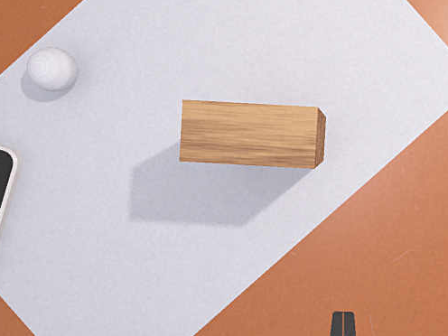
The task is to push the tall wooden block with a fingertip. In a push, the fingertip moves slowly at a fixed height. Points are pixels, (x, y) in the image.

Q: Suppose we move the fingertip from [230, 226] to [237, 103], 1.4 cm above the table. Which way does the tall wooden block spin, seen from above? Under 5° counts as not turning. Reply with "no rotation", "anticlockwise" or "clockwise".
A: clockwise
